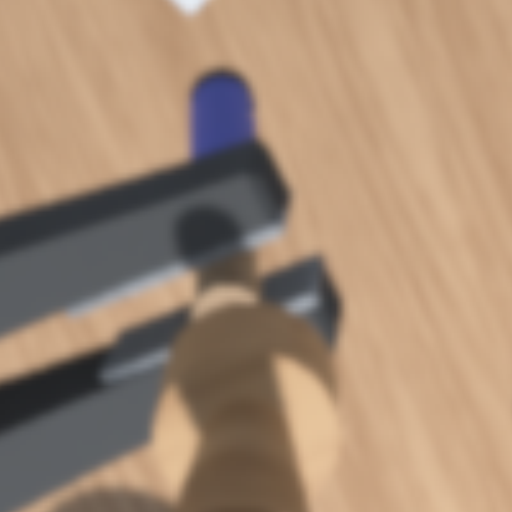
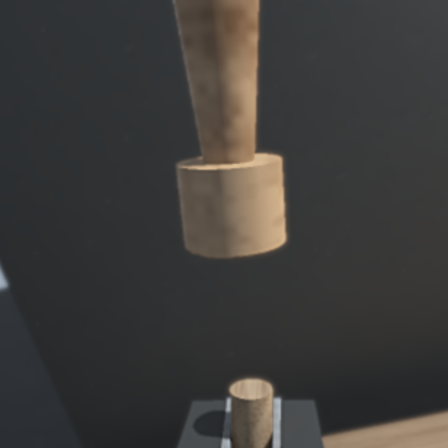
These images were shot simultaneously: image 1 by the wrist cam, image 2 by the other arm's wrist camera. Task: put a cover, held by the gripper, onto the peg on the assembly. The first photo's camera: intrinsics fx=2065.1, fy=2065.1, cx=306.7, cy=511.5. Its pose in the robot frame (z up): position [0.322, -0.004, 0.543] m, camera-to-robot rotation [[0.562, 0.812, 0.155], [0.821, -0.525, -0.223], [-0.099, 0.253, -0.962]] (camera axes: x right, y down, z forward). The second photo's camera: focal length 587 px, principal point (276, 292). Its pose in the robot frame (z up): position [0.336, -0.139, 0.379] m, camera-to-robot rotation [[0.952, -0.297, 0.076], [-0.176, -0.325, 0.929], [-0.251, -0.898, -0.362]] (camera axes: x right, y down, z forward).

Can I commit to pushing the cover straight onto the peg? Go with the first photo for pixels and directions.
No. Swing the cover's back end 2° right, pivoting on its leading end. Shift the cover 2.0 mm left and 3.2 mm farther from the camera. Then guide it straight on.
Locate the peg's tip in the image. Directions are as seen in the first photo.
(227, 318)
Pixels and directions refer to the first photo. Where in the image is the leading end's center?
(250, 382)
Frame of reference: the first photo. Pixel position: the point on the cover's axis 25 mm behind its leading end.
(244, 490)
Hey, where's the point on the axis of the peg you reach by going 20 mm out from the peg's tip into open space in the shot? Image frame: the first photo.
(229, 392)
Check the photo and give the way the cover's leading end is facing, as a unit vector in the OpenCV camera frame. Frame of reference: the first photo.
[0.00, -0.42, 0.91]
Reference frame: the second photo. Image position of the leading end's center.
(235, 243)
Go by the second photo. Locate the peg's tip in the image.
(251, 388)
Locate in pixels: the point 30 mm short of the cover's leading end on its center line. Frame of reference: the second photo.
(220, 46)
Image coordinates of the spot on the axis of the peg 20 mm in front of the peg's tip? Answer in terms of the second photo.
(248, 279)
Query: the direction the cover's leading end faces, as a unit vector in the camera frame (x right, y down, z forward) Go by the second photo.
[0.05, 0.93, 0.35]
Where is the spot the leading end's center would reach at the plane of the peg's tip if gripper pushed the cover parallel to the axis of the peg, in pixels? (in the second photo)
(239, 380)
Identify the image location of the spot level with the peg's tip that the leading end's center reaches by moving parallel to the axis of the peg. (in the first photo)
(245, 288)
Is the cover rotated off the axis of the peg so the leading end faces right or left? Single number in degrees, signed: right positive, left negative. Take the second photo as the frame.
3
